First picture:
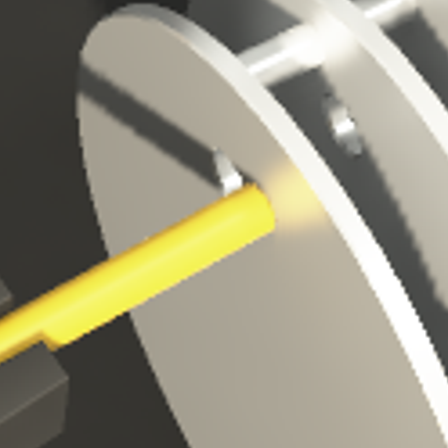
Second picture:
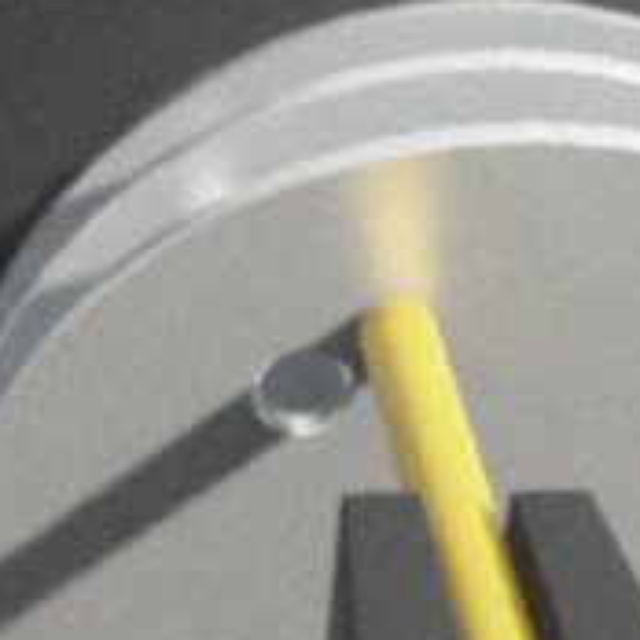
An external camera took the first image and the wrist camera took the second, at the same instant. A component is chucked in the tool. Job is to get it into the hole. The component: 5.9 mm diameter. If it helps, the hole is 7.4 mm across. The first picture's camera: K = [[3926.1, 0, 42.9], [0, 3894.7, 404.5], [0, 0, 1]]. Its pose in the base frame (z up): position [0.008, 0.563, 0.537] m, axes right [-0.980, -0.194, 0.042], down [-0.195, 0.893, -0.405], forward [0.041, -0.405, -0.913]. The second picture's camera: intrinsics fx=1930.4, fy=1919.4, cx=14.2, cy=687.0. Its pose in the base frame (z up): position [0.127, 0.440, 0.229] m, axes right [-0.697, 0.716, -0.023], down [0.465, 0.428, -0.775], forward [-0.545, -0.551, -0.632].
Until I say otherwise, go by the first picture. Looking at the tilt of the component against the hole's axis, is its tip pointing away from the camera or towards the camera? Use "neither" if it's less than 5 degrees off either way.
neither

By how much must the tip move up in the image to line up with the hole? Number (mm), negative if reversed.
4.2

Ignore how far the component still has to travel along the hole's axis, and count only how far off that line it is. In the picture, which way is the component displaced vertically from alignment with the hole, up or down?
Down

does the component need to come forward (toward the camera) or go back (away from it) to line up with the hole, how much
back, 8.4 mm

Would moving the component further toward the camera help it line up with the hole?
No

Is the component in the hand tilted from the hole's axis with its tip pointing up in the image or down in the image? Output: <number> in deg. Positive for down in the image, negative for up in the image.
-3

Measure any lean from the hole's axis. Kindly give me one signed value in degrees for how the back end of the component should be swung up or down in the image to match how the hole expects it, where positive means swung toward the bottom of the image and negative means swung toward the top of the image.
-3°

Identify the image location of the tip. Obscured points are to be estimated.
(262, 205)

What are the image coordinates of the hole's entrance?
(228, 180)

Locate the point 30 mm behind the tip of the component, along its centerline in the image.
(32, 331)

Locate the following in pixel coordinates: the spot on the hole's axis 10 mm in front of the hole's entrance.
(151, 217)

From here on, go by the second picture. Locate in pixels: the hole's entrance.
(302, 392)

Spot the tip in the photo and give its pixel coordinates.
(395, 328)

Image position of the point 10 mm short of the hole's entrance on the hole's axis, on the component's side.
(308, 457)

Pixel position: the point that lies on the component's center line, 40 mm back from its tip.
(481, 626)

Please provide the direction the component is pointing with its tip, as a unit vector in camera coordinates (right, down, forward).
[0.01, -0.63, 0.78]

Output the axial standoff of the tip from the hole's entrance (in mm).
0.3 mm

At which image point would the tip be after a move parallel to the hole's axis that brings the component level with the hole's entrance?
(395, 326)

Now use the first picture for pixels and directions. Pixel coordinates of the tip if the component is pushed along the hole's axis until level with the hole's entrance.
(265, 204)
